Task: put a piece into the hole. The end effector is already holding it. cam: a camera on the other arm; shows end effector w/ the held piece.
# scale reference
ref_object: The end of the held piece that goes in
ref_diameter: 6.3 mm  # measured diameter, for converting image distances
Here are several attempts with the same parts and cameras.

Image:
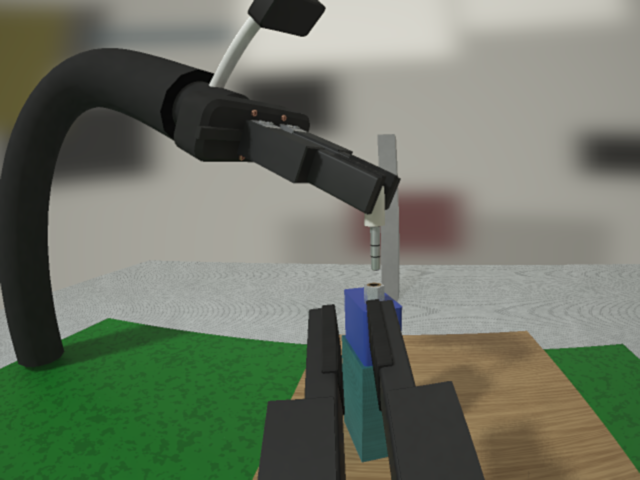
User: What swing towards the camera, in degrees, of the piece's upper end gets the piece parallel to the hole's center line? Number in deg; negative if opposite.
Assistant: 0
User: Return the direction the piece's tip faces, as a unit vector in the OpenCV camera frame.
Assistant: [0.04, 0.98, 0.17]

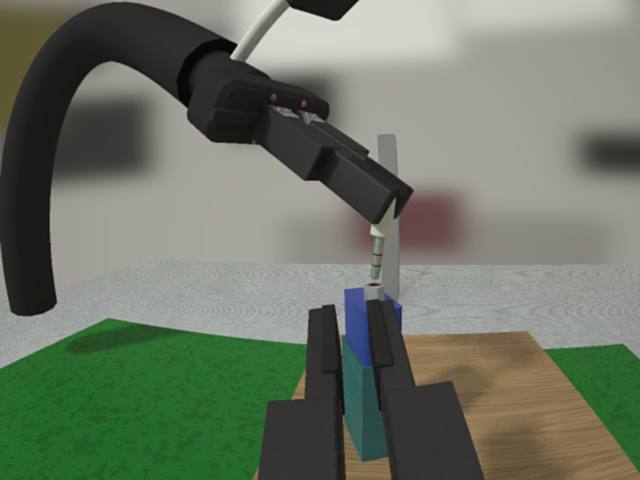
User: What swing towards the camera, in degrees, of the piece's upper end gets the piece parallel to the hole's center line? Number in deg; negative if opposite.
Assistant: -5
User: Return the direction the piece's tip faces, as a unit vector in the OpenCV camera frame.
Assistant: [-0.09, 0.96, 0.27]

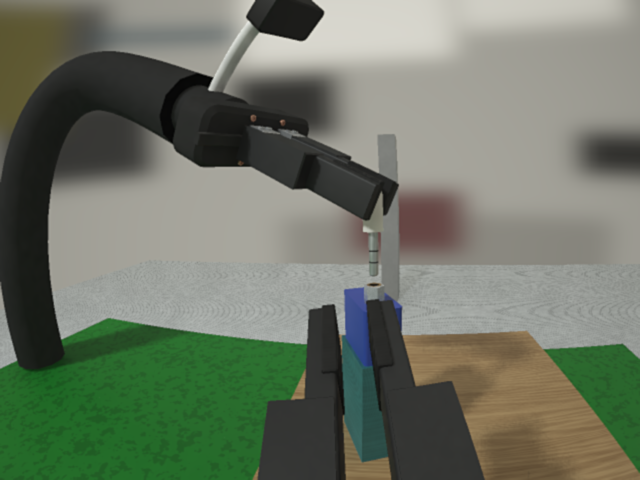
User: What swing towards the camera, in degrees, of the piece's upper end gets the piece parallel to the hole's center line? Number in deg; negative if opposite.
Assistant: 0
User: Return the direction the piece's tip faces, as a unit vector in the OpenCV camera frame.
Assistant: [0.04, 0.98, 0.17]

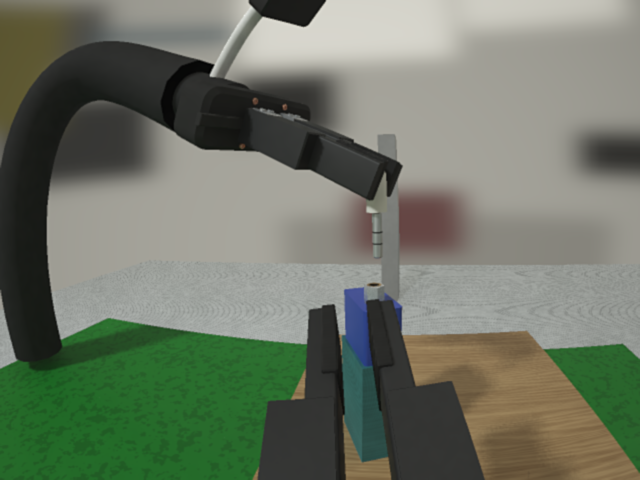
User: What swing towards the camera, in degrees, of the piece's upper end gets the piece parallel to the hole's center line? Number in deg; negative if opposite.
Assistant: 0
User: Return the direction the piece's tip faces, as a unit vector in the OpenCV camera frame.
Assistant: [0.04, 0.98, 0.17]

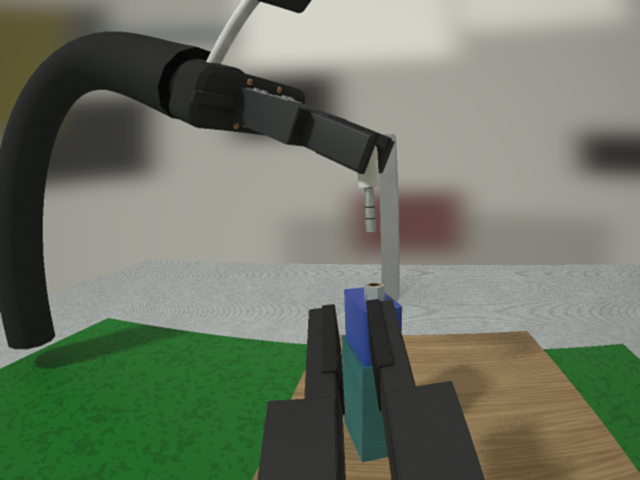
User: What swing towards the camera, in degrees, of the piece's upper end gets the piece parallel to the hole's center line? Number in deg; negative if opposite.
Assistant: -3
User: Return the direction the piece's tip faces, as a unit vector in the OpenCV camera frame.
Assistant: [0.07, 0.98, 0.21]

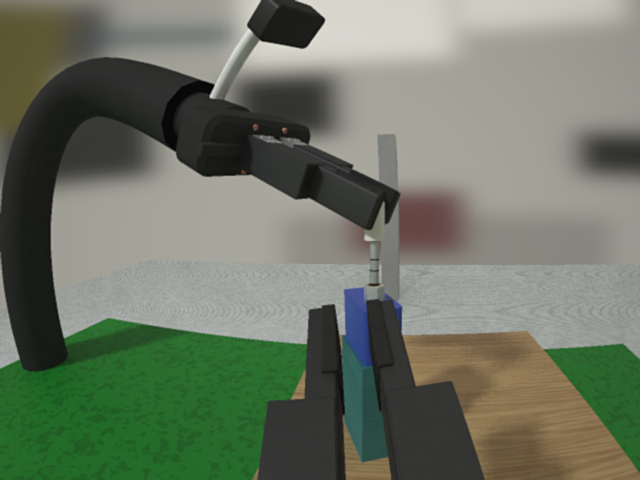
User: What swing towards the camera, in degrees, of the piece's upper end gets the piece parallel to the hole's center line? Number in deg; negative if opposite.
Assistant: 1
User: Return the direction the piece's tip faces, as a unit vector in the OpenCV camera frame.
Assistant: [0.02, 0.99, 0.16]

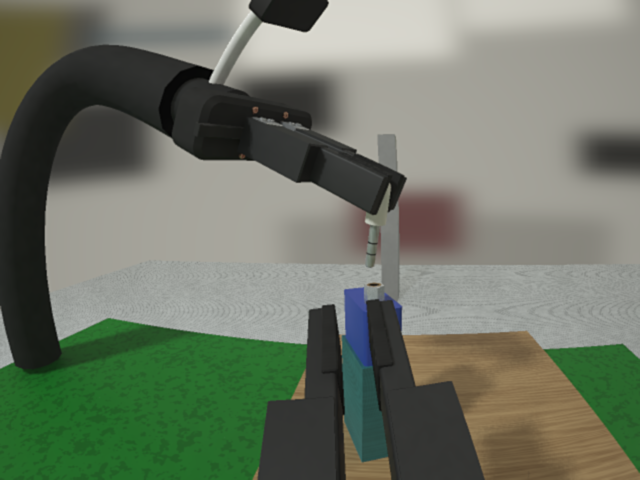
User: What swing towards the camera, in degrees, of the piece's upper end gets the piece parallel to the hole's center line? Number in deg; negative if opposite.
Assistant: -9
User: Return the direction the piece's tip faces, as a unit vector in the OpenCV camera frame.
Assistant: [-0.09, 0.94, 0.33]

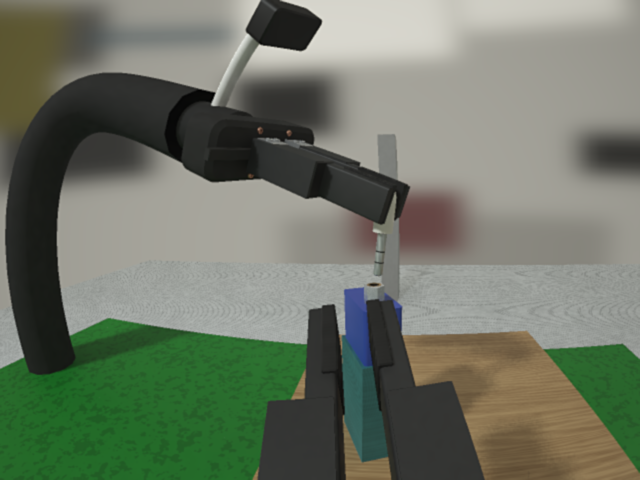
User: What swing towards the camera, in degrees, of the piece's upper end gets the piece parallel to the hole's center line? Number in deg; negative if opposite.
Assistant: -1
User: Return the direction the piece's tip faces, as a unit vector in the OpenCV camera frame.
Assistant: [-0.08, 0.97, 0.21]
